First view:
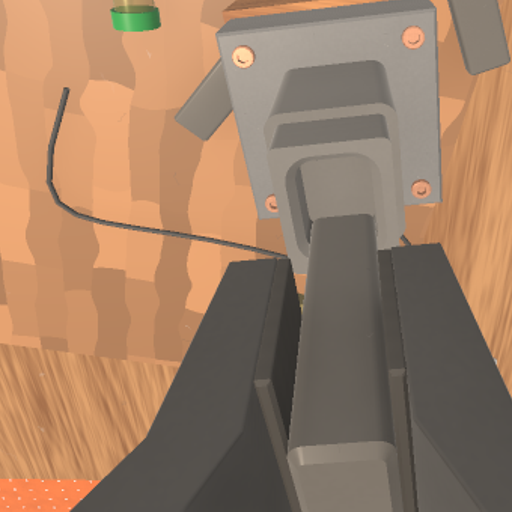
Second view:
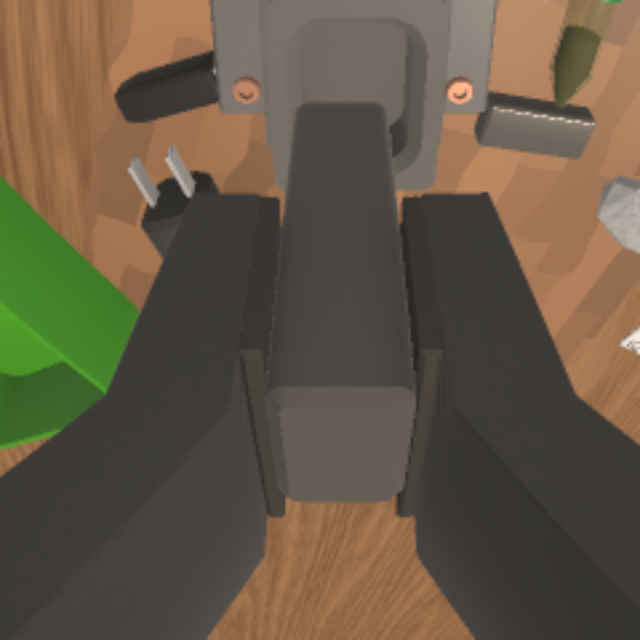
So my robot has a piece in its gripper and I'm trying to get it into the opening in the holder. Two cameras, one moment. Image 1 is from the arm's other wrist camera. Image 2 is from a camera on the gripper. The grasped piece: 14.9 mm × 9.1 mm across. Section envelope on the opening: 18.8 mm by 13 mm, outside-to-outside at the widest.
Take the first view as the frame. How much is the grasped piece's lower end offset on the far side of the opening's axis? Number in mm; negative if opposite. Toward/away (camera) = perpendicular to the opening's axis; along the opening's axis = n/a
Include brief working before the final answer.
The first view: tip at (348, 253), opening at (337, 211)
The second view: tip at (340, 160), opening at (356, 102)
Let g be the gap along the axis, d the offset away from the first view's camera, and s the offset to the right in the first view
s ≈ 1.8 mm
In the first view it looks 6.3 mm out along the axis: 0.56 g + 0.83 d - 0.02 s = 6.3
In the second view it looks 5.9 mm out along the axis: 0.51 g - 0.85 d - 0.15 s = 5.9
Solving: g = 11.7 mm, d = -0.2 mm
Answer: -0.2
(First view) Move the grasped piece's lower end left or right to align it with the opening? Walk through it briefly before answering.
Tip at (348, 253), opening at (337, 211)
Gap along the axis ≈ 11.6 mm
Pushed straight in, it lands at (347, 210)
Its miss has a component of 10.4 px right
Scale that way ≈ 5.83 px/mm
Offset = 10.4 / 5.83 = 1.8 mm
Answer: Left
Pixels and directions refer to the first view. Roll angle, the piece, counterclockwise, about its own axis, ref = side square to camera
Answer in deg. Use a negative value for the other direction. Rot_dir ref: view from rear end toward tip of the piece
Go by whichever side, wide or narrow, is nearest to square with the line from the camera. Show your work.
Across its tip, its midline runs from (324, 255) to (372, 251)
Square to the camera, that would run from (323, 253) to (372, 253)
So it's rolled about 6° counterclockwise
Answer: 6
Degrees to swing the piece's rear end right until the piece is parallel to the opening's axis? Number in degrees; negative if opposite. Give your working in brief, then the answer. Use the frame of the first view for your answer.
Tip at (348, 253)
30 mm back along its center line: (349, 457)
If it were straight, that would be at (349, 457)
The difference has a component of 0.3 px right
At about 10.61 px/mm, that's 0.3 / 10.61 = 0.0 mm
Its rear end leans asin(0.0 / 30) = 0° that way
Answer: 0
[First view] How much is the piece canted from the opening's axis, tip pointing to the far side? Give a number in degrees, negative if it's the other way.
0
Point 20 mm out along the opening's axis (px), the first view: (334, 294)
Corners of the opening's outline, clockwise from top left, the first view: (291, 166), (370, 158), (379, 251), (308, 257)
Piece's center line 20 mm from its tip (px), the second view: (340, 305)
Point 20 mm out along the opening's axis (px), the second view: (360, 213)
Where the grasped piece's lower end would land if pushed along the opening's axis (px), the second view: (340, 102)
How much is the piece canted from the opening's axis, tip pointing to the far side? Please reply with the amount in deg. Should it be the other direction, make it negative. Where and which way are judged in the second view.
0
